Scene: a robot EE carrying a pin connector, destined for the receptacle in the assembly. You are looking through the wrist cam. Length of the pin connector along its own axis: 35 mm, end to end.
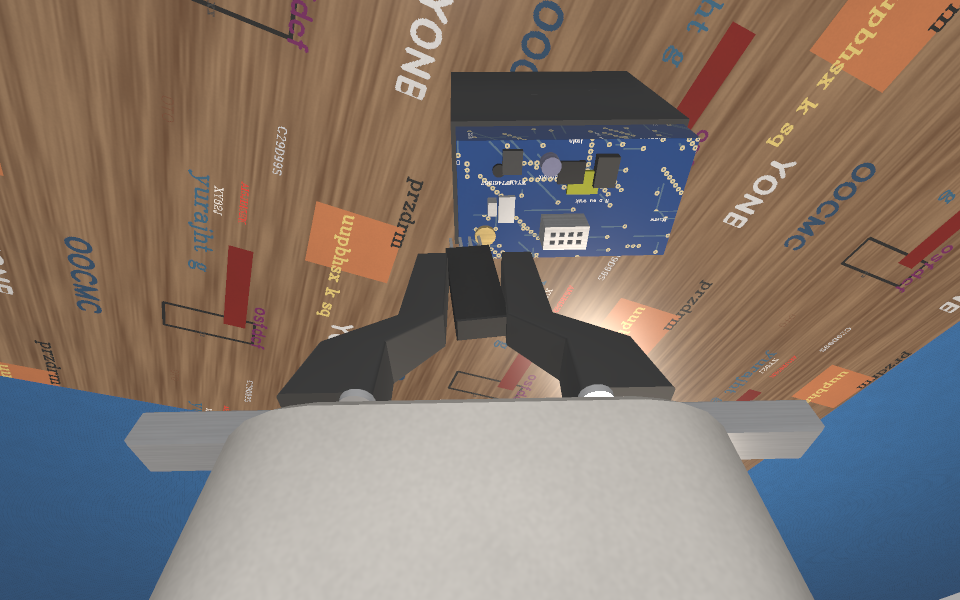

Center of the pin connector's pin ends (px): (464, 242)
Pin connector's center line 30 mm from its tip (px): (479, 314)
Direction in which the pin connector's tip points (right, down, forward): [-0.14, -0.63, 0.76]
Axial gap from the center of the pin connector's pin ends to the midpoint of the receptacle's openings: 5 mm
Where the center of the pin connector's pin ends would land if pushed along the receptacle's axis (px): (464, 233)
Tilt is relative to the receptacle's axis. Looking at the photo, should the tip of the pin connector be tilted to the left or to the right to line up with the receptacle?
To the right.
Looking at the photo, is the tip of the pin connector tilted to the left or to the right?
To the left.
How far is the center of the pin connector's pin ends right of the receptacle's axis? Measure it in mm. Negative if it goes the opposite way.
-28
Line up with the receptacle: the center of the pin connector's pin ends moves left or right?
Right
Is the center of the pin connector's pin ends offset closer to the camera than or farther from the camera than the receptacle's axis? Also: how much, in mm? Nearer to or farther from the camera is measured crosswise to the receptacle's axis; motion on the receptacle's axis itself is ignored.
Closer, 9 mm
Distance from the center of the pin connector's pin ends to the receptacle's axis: 29 mm
